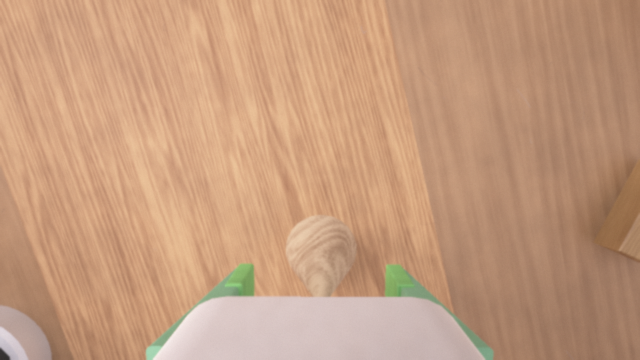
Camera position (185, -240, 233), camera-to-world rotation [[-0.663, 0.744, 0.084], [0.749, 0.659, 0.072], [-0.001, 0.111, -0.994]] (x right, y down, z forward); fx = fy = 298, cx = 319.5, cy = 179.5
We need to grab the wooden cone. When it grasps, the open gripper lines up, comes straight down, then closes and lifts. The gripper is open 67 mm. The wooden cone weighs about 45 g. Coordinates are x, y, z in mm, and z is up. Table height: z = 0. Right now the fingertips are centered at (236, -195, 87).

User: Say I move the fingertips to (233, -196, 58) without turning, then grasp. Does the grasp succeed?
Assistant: No

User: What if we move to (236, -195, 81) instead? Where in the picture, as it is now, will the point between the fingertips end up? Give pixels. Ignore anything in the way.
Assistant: (319, 275)

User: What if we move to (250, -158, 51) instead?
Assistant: (348, 306)

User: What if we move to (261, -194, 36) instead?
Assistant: (297, 274)

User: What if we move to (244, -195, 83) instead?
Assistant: (310, 287)
